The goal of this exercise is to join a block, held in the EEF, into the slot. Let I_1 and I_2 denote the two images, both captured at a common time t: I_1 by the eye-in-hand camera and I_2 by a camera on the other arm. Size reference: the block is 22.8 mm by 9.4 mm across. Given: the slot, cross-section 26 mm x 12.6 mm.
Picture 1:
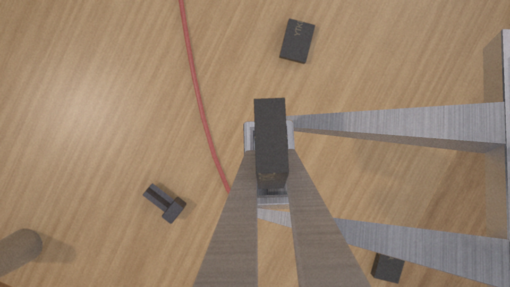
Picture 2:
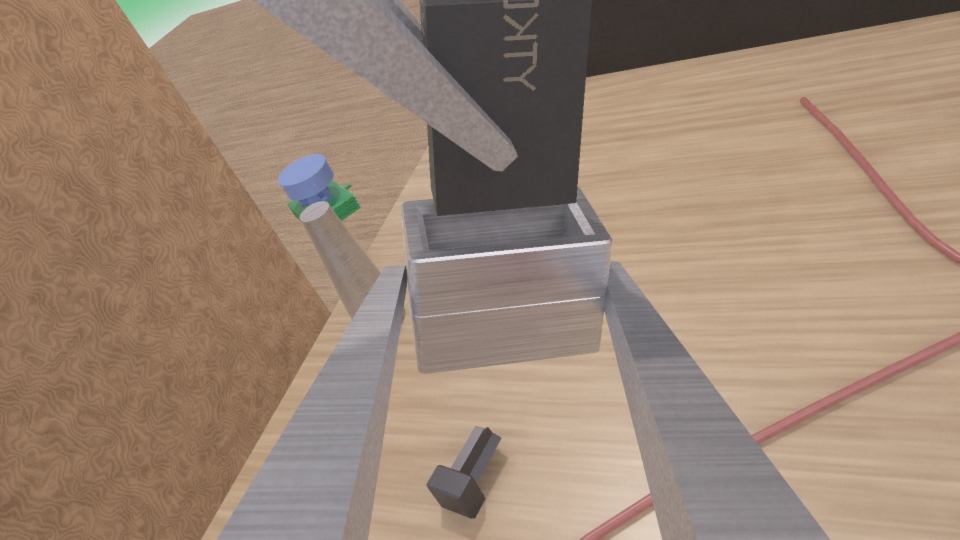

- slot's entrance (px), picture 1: [269, 161]
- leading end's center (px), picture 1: [269, 158]
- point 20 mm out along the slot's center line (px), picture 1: [270, 148]
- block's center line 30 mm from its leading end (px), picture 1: [270, 136]
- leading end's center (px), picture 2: [502, 196]
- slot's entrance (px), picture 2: [501, 219]
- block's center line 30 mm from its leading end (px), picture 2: [503, 8]
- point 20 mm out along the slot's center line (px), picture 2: [502, 106]
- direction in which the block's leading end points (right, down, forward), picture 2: [0.01, 0.82, 0.57]
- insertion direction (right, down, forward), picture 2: [0.01, 0.82, 0.57]
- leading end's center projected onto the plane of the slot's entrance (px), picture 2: [501, 219]
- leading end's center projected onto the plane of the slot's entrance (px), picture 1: [269, 161]
